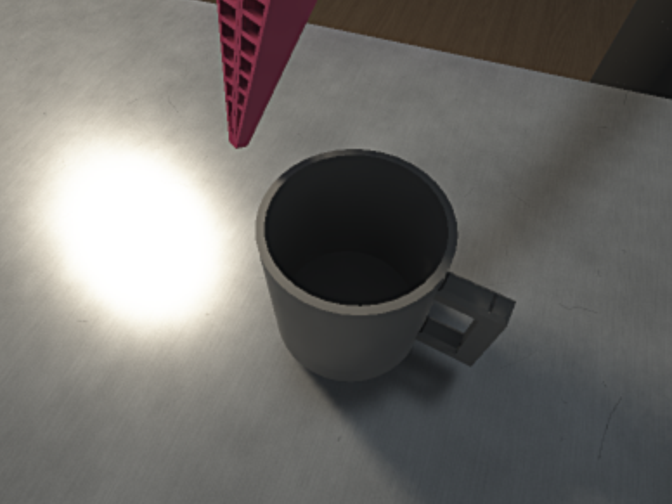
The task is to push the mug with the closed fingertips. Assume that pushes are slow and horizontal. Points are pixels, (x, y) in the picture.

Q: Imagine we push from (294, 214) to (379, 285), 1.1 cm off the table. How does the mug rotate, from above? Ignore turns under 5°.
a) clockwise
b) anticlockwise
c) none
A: a
